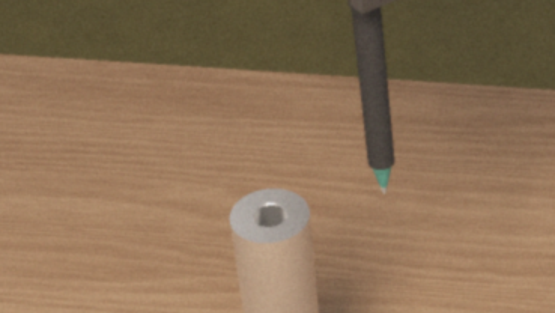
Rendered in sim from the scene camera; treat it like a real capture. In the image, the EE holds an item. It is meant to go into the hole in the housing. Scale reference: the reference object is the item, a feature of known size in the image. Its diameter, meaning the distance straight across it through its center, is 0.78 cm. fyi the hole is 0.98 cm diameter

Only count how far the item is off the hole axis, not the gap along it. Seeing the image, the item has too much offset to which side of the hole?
The right

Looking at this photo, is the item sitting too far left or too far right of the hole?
It's sitting too far right.

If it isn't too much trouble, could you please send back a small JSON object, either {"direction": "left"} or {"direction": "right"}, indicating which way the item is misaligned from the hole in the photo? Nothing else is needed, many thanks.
{"direction": "right"}

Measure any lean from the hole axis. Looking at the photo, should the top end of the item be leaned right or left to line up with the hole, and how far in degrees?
Right, 3°

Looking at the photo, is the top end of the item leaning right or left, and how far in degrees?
Left, 3°

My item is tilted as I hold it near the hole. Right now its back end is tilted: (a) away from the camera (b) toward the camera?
a

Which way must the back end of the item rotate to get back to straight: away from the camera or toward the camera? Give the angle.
Toward the camera, 3°

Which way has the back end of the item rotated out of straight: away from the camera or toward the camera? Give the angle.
Away from the camera, 3°
